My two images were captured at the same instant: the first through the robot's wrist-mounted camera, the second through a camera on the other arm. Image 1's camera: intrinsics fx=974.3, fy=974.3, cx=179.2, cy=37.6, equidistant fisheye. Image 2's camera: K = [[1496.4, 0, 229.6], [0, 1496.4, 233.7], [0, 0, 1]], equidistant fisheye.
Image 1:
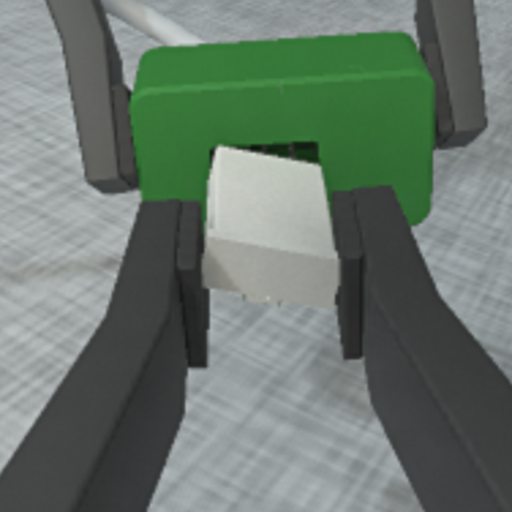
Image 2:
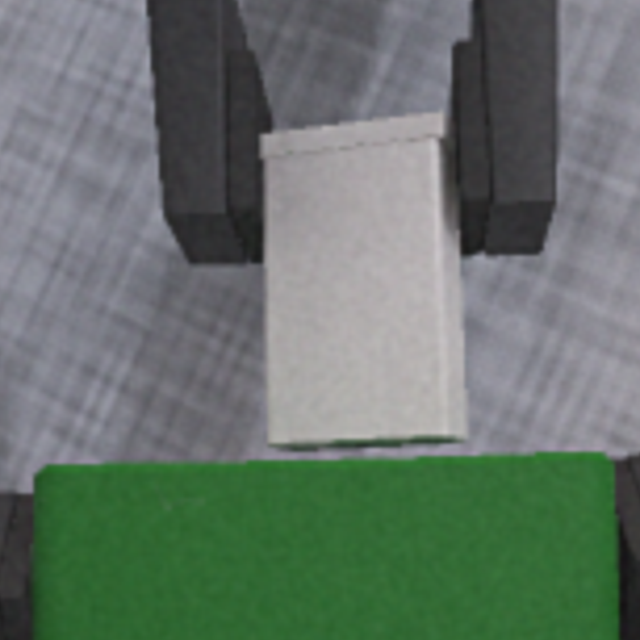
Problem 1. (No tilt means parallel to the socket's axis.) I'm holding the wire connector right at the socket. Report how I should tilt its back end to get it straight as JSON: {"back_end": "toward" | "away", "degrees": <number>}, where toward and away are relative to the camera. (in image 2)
{"back_end": "away", "degrees": 3}
